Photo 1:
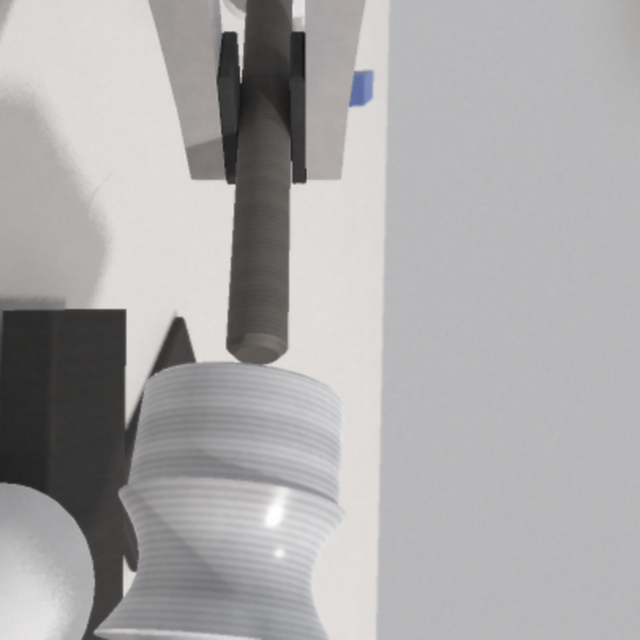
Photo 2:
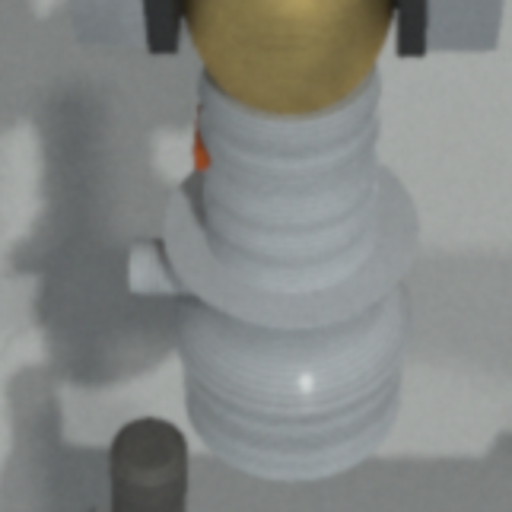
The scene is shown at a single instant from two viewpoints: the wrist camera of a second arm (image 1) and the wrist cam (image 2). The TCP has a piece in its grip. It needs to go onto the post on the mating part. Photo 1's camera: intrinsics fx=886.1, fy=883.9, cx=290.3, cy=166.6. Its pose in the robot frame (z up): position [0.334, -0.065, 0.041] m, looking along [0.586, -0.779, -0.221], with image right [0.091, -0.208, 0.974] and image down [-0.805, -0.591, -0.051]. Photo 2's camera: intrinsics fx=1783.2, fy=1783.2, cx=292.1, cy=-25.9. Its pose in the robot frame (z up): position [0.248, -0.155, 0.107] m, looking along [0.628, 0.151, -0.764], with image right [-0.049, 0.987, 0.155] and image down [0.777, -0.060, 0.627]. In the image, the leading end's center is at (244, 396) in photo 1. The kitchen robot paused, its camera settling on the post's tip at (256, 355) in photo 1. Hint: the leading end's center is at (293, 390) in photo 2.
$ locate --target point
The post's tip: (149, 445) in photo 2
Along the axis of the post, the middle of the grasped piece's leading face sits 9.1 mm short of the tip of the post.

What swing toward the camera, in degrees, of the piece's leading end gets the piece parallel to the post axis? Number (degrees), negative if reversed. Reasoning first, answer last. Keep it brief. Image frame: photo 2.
Leading end at (293, 390)
30 mm back along its center line: (290, 117)
If it were straight, that would be at (320, 141)
The difference has a component of 23.9 px away from the camera
At about 11.04 px/mm, that's 23.9 / 11.04 = 2.2 mm
Its rear end leans asin(2.2 / 30) = 4° that way, so its leading end points toward the camera
Answer: -4
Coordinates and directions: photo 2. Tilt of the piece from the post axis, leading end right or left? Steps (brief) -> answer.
Leading end at (293, 390)
30 mm back along its center line: (290, 117)
If it were straight, that would be at (320, 141)
The difference has a component of 30.7 px left
At about 14.67 px/mm, that's 30.7 / 14.67 = 2.1 mm
Its rear end leans asin(2.1 / 30) = 4° that way, so its leading end points right
Answer: right
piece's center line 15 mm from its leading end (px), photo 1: (223, 585)
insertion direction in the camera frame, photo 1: [0.01, -0.80, 0.60]
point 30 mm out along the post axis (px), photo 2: (151, 216)
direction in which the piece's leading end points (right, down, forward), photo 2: [0.01, 0.77, 0.63]
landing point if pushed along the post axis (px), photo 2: (286, 452)
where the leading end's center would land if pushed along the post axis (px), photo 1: (248, 303)
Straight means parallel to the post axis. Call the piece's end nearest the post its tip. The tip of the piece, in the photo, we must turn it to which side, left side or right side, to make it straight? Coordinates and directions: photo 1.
left
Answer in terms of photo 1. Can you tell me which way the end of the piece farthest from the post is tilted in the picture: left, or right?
Left
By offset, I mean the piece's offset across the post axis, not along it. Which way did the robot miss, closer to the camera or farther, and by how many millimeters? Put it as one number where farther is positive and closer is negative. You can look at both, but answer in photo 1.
-11.3 mm
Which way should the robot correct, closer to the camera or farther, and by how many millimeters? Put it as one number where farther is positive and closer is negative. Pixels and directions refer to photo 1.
+11.3 mm
